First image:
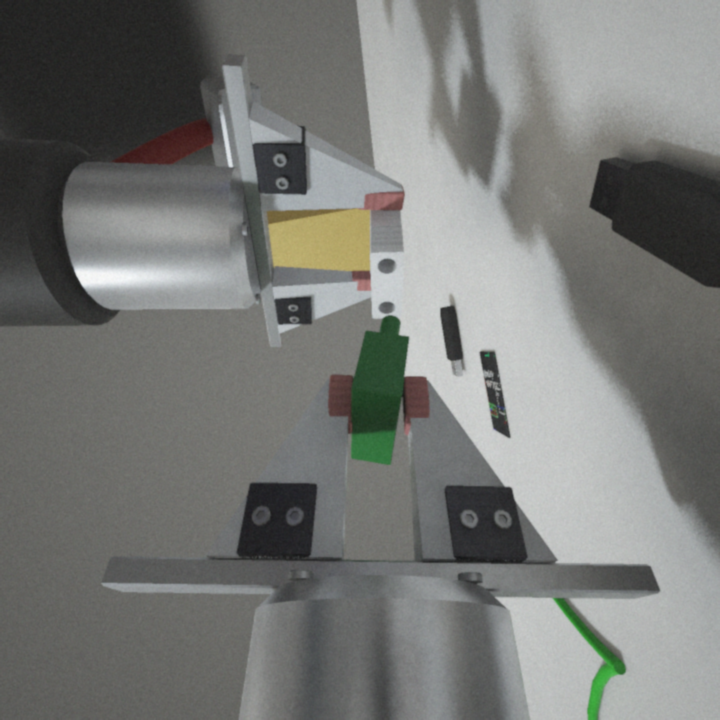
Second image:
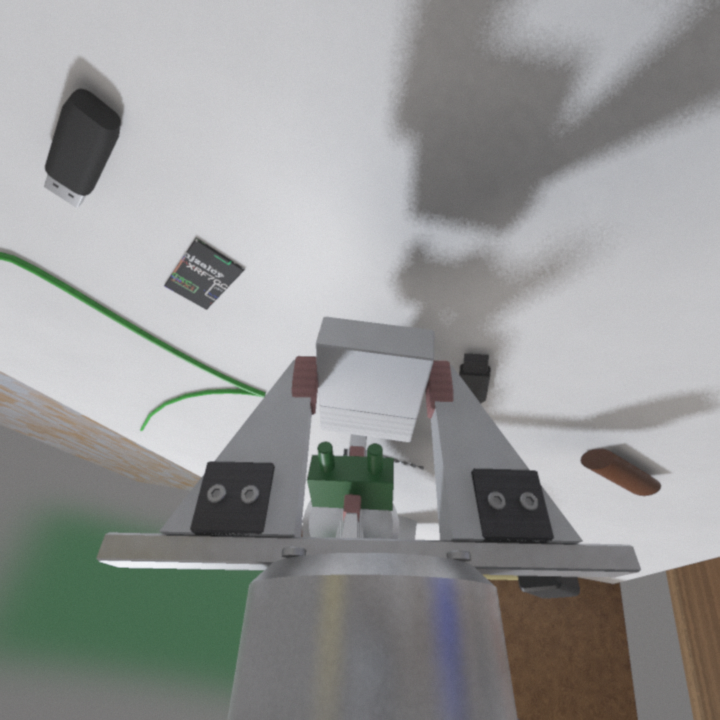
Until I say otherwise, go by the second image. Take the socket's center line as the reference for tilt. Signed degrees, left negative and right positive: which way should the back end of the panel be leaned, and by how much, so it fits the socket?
-5°

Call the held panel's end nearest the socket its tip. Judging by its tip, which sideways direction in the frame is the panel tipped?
Left

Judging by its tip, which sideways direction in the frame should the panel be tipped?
Right

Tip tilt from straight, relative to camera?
9° away from the camera.

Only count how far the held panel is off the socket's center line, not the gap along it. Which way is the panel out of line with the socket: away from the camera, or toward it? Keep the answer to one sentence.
It is out of line away from the camera.

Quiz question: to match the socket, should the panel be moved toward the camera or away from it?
Toward it

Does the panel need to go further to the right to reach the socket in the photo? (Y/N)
Y

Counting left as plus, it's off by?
6.2 mm
